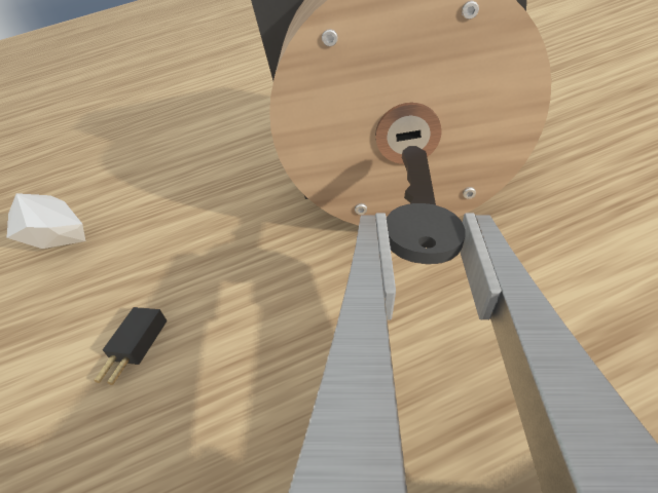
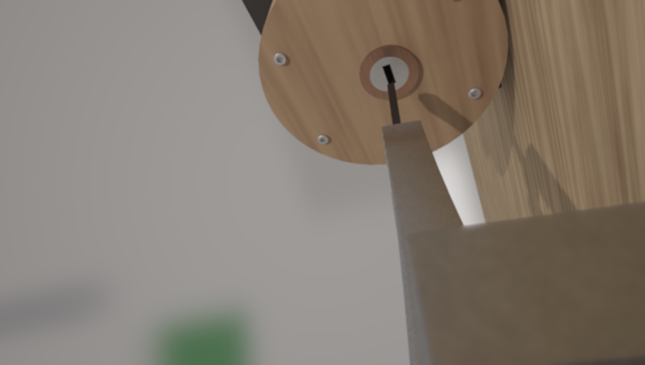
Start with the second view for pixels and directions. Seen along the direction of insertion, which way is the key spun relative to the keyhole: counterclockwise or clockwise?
It's spun clockwise.

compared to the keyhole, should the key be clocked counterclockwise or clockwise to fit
counterclockwise

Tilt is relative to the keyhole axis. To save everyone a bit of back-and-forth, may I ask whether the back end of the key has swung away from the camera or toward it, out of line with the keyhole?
Away

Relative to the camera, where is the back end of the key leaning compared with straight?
Away from the camera
